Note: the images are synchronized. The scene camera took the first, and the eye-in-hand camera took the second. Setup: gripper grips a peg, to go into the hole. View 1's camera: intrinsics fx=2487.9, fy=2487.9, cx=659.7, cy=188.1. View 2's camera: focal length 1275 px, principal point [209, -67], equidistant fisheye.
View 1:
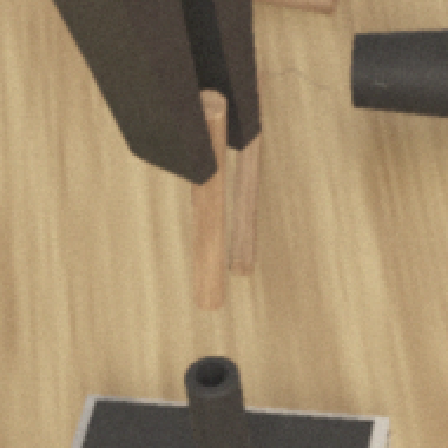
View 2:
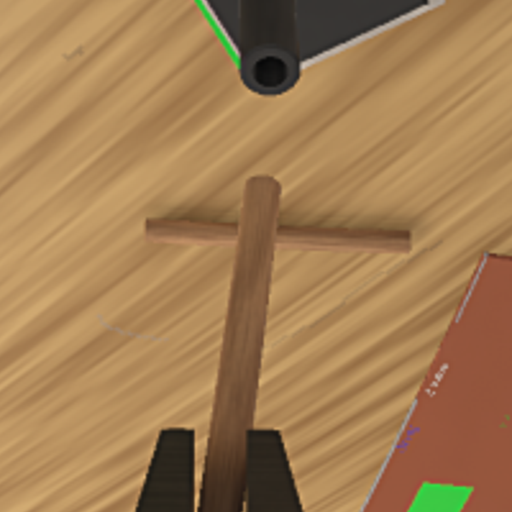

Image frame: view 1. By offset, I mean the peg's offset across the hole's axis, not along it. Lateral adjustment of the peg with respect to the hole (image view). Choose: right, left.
Left

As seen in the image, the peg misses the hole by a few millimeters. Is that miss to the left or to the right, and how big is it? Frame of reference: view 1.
To the right, 1.3 mm

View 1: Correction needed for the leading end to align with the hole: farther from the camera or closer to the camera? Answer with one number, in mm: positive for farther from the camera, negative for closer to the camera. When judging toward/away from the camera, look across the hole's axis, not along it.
+3.1

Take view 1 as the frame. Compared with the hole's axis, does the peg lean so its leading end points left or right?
Left

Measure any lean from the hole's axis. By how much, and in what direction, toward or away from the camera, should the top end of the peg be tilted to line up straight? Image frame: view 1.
14° away from the camera

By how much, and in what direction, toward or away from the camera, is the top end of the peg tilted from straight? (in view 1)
14° toward the camera
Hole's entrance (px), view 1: [211, 374]
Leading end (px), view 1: [209, 298]
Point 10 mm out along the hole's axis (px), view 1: [203, 325]
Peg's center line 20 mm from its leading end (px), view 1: [208, 218]
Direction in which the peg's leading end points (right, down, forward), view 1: [-0.15, 0.52, 0.84]
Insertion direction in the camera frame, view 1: [-0.03, 0.70, 0.71]
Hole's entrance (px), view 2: [270, 72]
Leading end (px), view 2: [263, 185]
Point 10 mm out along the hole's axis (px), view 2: [272, 119]
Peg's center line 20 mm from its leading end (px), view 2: [243, 338]
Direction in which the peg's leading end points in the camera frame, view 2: [0.13, -0.63, 0.77]
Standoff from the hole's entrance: 18.4 mm
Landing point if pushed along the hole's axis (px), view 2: [260, 93]
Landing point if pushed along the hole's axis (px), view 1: [223, 390]
